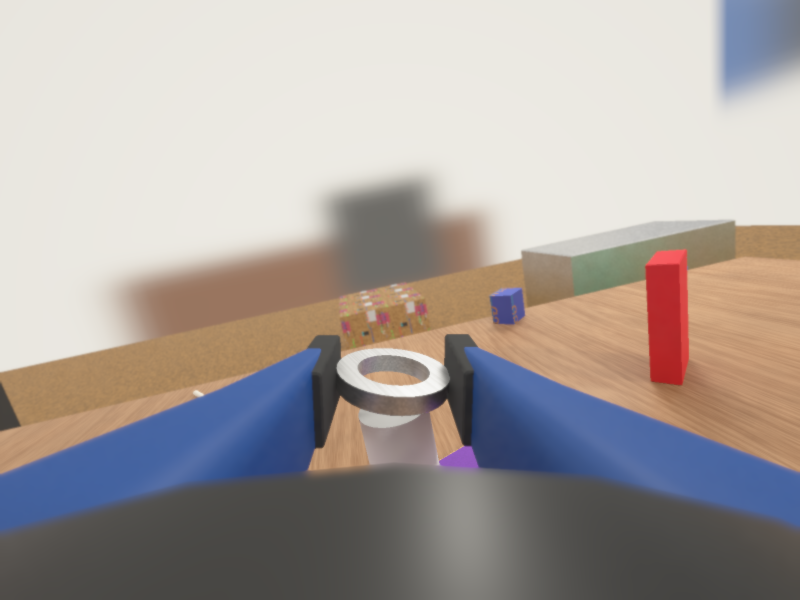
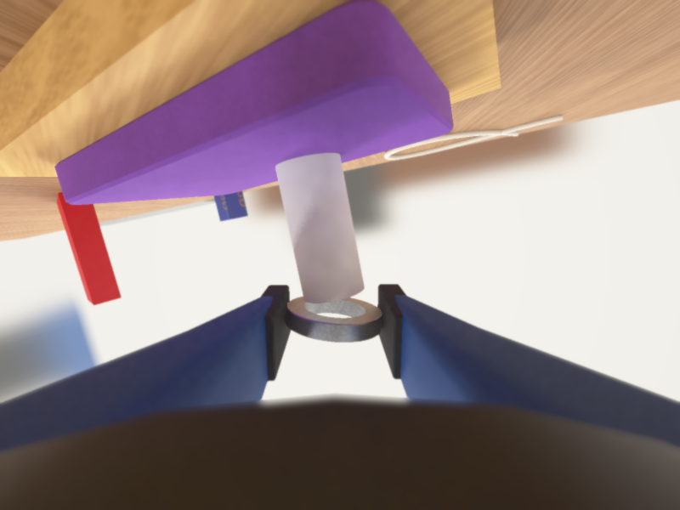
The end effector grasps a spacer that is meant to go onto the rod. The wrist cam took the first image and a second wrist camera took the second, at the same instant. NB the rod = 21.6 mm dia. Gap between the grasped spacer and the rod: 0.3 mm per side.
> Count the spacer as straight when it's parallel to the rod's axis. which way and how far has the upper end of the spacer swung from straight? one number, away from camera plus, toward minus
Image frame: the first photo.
-3°

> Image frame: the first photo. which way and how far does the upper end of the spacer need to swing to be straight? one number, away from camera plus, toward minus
+3°

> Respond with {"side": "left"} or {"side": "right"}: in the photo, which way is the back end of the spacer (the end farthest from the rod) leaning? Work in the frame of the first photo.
{"side": "right"}

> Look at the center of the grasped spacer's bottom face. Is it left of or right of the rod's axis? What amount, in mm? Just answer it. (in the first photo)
right, 1.1 mm

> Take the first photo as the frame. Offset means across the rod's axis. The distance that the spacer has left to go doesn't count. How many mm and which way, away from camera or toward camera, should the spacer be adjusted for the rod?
1.9 mm toward the camera.
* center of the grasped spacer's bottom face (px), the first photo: (392, 386)
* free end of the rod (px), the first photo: (392, 407)
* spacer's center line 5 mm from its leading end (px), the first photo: (393, 371)
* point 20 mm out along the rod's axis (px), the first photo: (379, 346)
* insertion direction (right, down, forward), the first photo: [0.19, 0.96, 0.22]
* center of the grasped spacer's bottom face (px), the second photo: (334, 307)
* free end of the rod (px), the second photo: (334, 292)
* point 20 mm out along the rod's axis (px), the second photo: (344, 345)
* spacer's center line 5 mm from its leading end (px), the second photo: (333, 320)
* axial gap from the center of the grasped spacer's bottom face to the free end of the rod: 5.9 mm
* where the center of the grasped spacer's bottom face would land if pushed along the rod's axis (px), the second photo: (331, 291)
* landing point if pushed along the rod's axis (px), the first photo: (395, 403)
